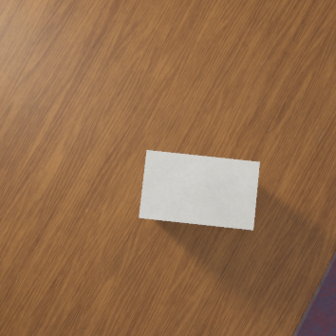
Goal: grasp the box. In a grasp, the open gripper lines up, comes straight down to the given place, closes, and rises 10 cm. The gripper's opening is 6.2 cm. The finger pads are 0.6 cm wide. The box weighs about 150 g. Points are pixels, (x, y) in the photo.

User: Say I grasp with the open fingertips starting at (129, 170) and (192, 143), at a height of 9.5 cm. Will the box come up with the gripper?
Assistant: No.
